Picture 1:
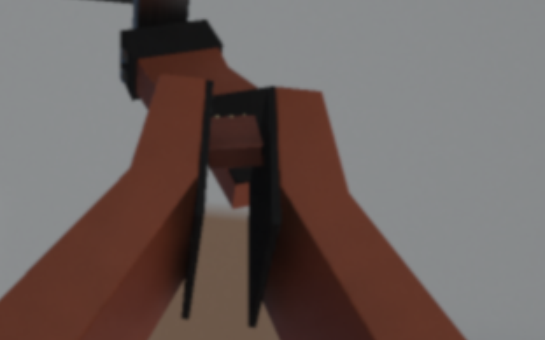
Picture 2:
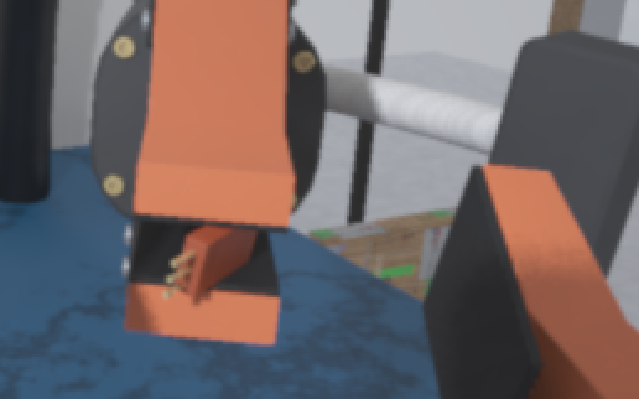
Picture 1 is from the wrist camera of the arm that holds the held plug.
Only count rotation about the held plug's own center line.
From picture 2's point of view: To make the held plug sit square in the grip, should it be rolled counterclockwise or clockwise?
counterclockwise
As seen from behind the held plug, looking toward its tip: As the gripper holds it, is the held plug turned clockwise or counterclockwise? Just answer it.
counterclockwise
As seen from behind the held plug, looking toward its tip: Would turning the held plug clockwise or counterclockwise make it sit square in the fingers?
clockwise
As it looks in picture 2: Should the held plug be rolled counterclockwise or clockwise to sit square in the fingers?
counterclockwise
